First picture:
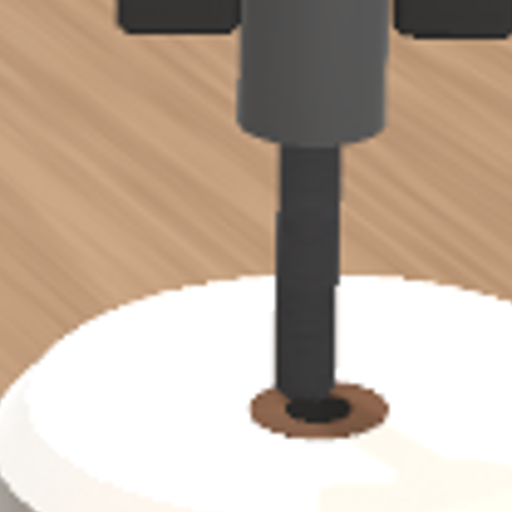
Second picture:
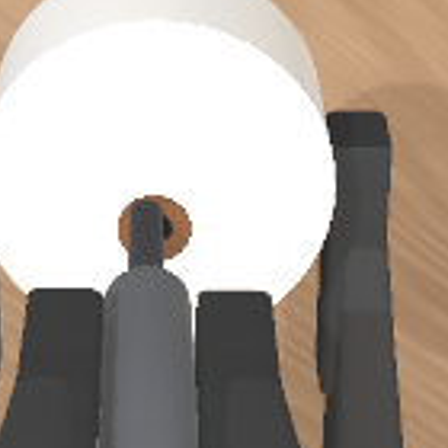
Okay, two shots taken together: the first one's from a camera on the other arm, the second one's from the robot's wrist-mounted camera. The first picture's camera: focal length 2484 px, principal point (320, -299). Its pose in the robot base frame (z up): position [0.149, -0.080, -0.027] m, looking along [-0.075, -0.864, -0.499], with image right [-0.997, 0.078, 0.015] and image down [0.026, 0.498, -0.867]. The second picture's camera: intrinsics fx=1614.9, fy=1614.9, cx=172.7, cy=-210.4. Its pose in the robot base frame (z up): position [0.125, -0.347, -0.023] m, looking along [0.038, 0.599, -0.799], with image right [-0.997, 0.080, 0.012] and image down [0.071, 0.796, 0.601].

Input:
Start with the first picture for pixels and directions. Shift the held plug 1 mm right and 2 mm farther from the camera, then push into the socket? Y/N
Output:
No. That move goes the wrong way. Shift the held plug 1 mm right and 2 mm closer to the camera. Then slide it straight in.
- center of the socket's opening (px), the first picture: (318, 409)
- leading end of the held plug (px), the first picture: (303, 392)
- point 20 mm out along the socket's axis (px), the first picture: (318, 101)
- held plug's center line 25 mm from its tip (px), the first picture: (314, 13)
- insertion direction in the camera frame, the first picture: [0.00, 0.99, 0.14]
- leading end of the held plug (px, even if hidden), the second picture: (146, 213)
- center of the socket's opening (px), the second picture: (154, 228)
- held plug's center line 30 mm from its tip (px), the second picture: (148, 375)
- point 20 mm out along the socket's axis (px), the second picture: (151, 328)
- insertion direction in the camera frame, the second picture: [0.00, -0.26, 0.96]
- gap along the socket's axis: 0 mm
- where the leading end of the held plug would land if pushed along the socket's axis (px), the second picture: (146, 212)
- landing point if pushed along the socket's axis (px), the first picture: (303, 394)
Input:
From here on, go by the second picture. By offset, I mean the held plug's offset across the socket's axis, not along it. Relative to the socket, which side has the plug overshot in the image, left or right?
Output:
Left
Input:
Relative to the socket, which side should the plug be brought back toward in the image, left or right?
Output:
Right
